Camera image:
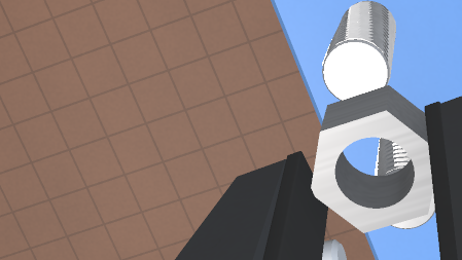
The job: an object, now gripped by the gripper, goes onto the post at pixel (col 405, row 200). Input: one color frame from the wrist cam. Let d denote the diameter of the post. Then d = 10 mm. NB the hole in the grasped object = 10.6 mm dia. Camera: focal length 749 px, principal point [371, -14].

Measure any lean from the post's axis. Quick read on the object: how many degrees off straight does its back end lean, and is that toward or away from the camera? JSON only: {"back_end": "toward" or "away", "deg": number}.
{"back_end": "away", "deg": 4}

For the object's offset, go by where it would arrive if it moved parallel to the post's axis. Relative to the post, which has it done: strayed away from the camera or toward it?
toward

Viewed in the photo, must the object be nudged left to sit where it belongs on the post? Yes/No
No
